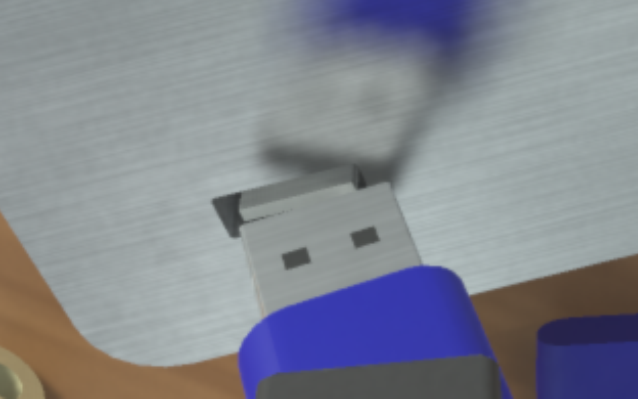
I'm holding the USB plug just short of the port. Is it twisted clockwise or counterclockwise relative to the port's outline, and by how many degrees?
Clockwise, 12 degrees.
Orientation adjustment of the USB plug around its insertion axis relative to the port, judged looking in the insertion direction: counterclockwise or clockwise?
counterclockwise
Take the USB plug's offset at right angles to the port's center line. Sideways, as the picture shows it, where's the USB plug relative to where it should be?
Too far right
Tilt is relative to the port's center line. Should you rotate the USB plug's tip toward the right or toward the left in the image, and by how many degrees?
Toward the right, 16°
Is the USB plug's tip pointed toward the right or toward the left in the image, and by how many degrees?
Toward the left, 16°
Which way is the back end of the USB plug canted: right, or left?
It's canted right.
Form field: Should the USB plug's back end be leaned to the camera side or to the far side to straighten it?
The back end should be leaned 7° to the far side.
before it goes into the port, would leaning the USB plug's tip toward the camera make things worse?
no
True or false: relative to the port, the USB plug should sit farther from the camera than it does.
True
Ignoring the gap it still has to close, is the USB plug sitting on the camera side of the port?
Yes
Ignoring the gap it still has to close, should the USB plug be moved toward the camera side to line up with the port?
No
